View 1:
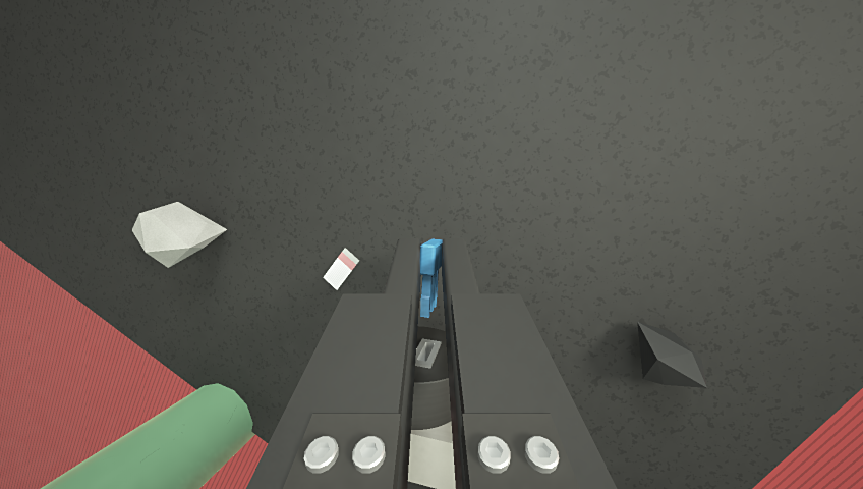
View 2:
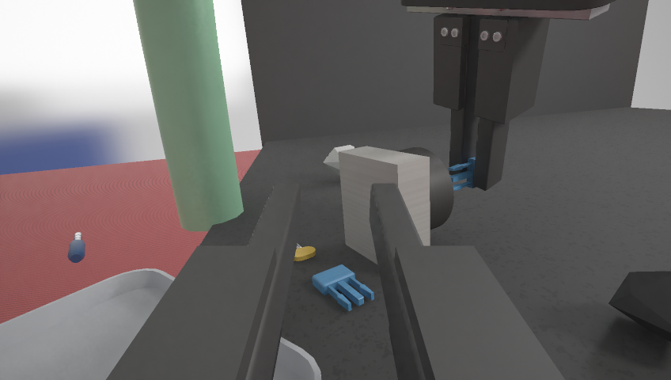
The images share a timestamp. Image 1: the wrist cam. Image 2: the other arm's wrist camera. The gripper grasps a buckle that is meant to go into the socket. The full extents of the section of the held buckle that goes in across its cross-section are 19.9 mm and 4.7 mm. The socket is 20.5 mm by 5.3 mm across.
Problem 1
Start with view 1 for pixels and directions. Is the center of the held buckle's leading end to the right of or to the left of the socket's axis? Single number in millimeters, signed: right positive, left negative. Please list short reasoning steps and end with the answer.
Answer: Leading end at x=428, y=310, socket at x=426, y=350
Gap along the axis ≈ 23.2 mm
Pushed straight in, it lands at x=426, y=350
Its miss has a component of 0.1 px left
Scale that way ≈ 1.81 px/mm
Offset = 0.1 / 1.81 = 0.1 mm
Answer: -0.1
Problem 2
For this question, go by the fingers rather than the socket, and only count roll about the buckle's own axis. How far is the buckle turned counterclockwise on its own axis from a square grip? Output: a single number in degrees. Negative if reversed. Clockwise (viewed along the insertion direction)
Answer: -13
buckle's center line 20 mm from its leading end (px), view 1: x=430, y=275
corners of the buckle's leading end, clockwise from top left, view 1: x=428, y=304, x=436, y=306, x=428, y=317, x=420, y=316
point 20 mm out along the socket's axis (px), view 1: x=428, y=316
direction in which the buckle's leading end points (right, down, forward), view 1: [-0.06, 0.99, 0.16]
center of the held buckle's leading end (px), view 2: x=450, y=179
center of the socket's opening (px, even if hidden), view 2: x=428, y=185
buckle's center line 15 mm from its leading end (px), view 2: x=463, y=175
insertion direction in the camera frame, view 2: [-0.85, 0.22, -0.48]
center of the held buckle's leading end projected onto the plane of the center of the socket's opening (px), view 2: x=428, y=185
